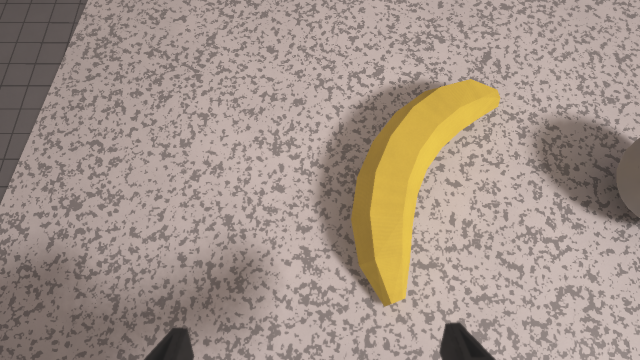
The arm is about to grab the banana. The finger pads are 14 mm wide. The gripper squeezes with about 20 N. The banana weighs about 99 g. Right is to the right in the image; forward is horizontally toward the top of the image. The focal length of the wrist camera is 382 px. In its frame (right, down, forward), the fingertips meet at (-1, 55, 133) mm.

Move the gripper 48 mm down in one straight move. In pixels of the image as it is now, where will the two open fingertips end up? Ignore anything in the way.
(223, 338) and (410, 335)

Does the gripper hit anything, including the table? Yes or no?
No
